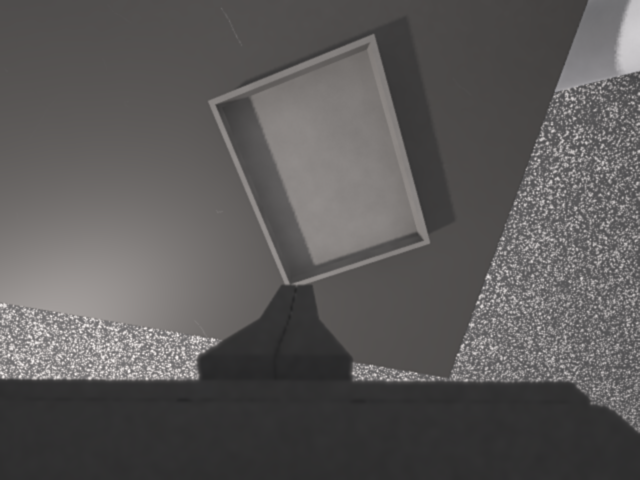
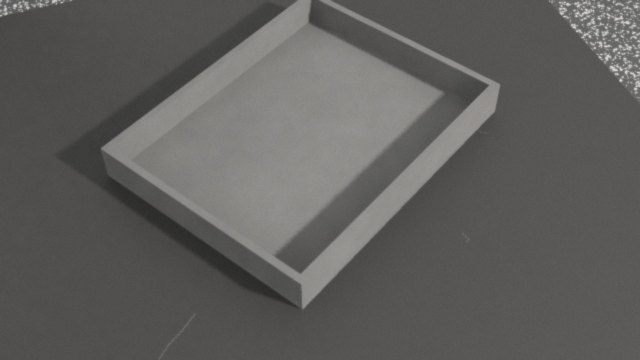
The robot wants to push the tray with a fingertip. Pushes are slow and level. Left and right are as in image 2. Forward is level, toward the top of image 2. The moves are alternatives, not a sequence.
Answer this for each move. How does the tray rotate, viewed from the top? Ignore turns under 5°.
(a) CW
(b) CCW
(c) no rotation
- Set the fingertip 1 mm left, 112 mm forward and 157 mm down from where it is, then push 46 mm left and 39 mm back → b
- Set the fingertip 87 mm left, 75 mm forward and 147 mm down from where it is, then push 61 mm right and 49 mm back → a
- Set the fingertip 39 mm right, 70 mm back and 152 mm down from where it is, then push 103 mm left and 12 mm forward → a
